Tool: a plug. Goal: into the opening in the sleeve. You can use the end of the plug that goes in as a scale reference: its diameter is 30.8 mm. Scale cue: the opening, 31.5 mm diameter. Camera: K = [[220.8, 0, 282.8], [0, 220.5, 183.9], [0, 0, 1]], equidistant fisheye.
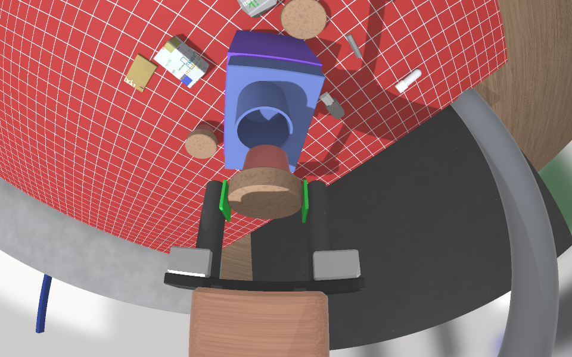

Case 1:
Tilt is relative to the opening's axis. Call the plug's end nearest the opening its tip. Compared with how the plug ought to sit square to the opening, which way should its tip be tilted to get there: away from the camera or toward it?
Away from the camera
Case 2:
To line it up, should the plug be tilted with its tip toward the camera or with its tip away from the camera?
Tilt it 8° with its tip away from the camera.
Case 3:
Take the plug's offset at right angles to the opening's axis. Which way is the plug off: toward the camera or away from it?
Away from the camera, 19 mm.
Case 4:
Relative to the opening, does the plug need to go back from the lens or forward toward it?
Forward toward the lens, 19 mm.
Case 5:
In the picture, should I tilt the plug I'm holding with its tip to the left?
Yes
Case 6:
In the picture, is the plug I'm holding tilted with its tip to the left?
No
